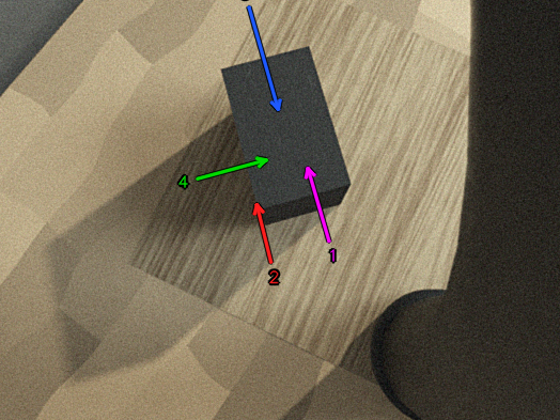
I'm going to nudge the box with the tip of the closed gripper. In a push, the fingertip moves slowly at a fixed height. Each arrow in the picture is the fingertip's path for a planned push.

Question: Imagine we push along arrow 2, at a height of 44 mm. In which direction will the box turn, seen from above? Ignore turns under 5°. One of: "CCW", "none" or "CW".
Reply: CW
